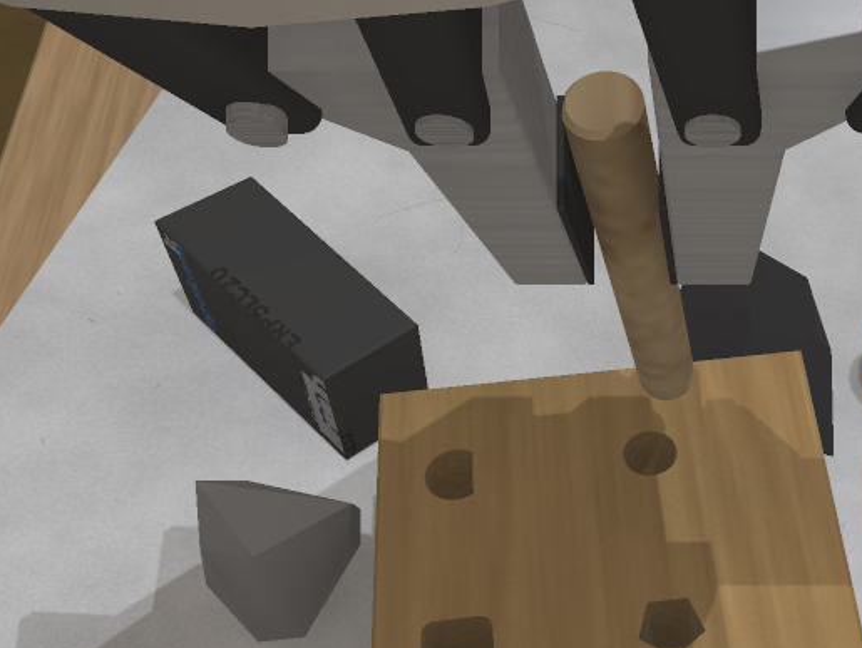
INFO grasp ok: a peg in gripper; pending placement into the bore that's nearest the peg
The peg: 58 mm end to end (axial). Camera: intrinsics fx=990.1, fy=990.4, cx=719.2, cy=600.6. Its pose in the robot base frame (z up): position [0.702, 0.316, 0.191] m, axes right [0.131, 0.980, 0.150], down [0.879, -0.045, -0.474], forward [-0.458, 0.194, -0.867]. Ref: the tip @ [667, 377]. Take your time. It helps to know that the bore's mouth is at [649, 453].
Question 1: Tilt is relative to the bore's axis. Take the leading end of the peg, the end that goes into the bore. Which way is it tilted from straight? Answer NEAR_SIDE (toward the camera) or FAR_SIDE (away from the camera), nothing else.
FAR_SIDE
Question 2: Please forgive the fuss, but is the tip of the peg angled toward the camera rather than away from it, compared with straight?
No
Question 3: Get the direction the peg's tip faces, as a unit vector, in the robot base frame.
[-0.19, 0.24, -0.95]
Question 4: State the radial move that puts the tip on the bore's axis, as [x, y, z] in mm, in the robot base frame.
[2.3, -4.1, -0.6]
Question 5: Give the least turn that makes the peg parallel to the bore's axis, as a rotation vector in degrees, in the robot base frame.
[-5, -11, -2]
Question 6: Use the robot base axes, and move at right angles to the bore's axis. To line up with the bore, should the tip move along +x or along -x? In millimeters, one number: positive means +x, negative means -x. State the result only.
2.3
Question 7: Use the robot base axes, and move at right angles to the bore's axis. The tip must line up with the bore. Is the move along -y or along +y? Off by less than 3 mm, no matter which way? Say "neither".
-y
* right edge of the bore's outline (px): [676, 450]
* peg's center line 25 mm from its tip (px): [645, 285]
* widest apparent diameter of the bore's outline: 54 px
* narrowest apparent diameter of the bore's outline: 44 px
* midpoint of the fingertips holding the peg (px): [632, 239]
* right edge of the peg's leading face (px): [691, 374]
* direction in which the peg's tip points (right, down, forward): [0.07, 0.28, 0.96]
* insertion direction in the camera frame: [0.00, 0.46, 0.89]
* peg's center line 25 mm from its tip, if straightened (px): [658, 256]
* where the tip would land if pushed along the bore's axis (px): [672, 439]
